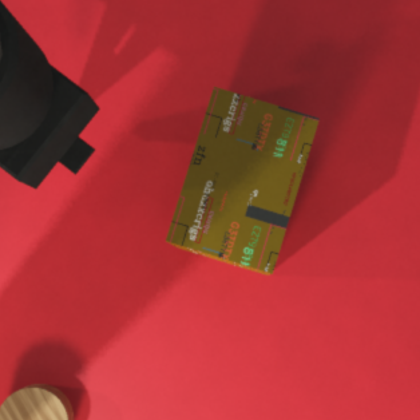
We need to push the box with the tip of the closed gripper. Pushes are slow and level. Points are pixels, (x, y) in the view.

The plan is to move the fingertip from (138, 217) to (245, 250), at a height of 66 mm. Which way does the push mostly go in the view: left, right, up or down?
right

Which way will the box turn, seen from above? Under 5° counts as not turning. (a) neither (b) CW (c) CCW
c
